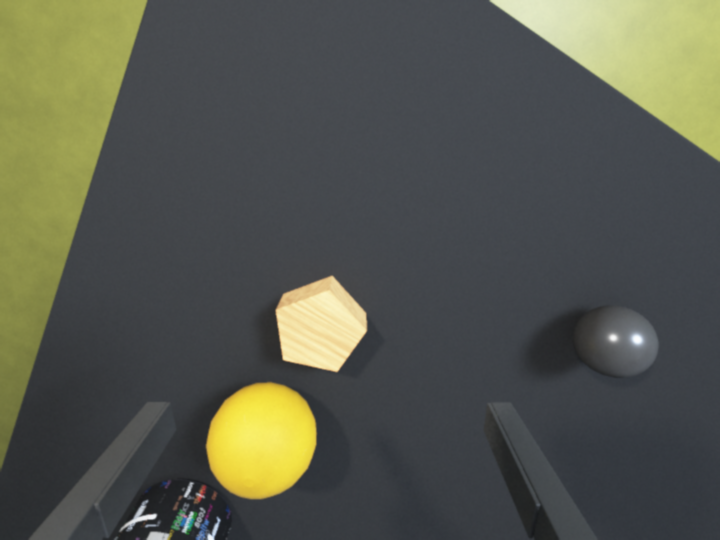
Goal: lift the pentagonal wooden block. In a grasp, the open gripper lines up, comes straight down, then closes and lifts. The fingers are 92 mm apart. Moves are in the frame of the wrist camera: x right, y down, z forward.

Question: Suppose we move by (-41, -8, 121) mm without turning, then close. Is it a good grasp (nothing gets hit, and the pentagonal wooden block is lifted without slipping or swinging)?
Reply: No.

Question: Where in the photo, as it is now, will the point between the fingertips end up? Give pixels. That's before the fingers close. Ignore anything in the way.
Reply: (278, 328)

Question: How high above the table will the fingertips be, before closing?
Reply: 15 mm

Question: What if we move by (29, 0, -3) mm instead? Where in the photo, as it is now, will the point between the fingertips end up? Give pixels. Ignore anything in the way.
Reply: (428, 420)

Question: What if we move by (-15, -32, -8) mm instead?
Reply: (273, 309)

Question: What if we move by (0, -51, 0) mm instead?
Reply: (329, 244)

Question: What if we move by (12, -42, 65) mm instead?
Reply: (367, 271)
